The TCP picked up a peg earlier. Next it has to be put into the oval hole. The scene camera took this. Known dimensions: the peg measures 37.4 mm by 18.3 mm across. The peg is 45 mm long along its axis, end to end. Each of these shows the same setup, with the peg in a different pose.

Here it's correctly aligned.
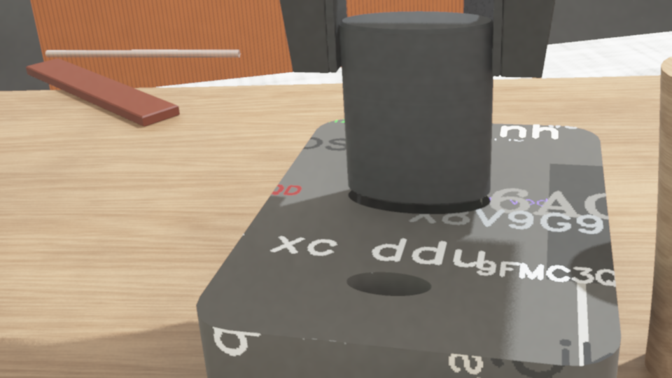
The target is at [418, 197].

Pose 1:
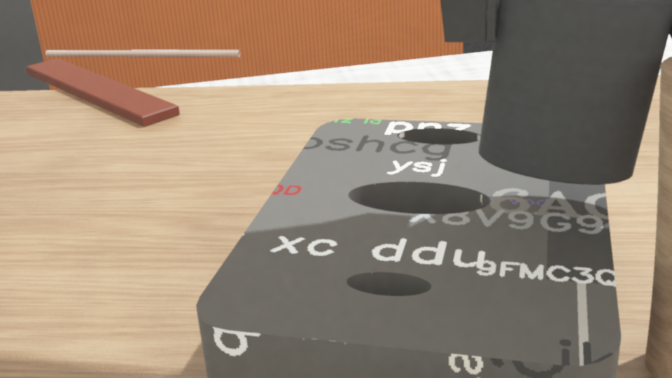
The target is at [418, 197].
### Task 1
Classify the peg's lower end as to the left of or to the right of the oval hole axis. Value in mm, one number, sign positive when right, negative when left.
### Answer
33.8

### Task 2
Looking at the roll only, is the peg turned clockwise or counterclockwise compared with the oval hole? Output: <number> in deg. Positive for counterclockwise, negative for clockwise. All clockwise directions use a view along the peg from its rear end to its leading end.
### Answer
0

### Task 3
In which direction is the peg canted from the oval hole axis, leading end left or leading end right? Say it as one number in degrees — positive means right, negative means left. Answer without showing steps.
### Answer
-6

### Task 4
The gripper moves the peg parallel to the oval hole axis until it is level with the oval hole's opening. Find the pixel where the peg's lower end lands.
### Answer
[551, 205]

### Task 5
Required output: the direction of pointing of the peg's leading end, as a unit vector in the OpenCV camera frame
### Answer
[-0.03, 0.85, 0.52]

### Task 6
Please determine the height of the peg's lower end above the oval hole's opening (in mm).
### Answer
11.3 mm

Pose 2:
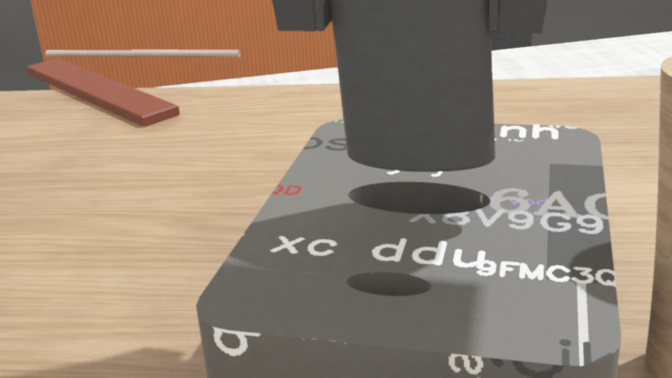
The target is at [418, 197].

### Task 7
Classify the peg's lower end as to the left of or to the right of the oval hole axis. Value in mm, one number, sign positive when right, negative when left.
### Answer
0.5

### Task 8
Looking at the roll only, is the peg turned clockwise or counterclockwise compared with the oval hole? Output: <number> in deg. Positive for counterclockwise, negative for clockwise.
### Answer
-8

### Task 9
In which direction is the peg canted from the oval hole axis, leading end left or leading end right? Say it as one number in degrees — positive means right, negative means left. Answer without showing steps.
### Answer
3

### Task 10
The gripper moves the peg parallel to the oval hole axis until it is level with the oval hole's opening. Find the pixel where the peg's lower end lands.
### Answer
[420, 212]

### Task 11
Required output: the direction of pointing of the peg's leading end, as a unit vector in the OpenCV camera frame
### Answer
[0.11, 0.91, 0.40]

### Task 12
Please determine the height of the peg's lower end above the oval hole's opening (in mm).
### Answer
15.1 mm
